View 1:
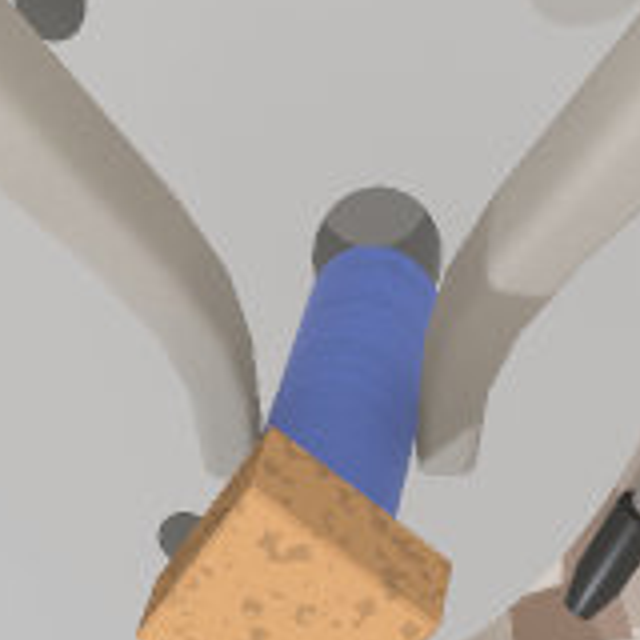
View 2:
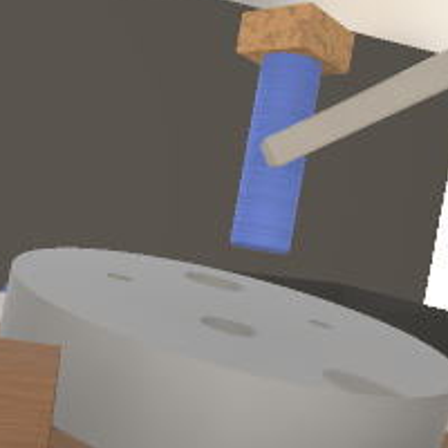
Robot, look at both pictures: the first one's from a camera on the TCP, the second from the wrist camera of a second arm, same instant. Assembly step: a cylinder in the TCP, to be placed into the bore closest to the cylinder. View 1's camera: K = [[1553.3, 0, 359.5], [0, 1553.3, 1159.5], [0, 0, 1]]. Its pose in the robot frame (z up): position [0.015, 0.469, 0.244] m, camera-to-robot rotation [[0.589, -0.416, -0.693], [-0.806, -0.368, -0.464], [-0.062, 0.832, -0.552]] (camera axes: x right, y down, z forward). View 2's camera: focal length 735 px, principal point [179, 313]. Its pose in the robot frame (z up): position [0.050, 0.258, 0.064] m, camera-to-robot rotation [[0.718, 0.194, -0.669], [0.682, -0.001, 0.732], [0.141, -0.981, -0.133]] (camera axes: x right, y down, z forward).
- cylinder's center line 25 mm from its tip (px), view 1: [342, 428]
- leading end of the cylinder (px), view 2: [259, 249]
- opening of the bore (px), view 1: [377, 259]
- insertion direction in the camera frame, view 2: [-0.23, 0.95, 0.22]
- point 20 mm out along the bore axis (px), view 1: [381, 325]
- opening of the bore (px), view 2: [229, 326]
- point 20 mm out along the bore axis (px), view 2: [247, 256]

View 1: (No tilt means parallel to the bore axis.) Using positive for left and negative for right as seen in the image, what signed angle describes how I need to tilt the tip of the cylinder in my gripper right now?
10°

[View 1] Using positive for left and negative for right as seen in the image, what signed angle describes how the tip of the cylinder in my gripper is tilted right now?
-10°
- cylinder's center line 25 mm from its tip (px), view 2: [275, 157]
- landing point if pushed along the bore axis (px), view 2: [238, 328]
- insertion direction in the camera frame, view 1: [-0.02, -0.77, 0.64]

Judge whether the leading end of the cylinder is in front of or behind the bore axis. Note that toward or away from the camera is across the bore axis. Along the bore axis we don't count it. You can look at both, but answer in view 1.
in front

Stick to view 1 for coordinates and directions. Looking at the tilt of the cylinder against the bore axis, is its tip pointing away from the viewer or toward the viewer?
toward
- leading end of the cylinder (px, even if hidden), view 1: [375, 313]
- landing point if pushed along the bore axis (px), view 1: [372, 238]
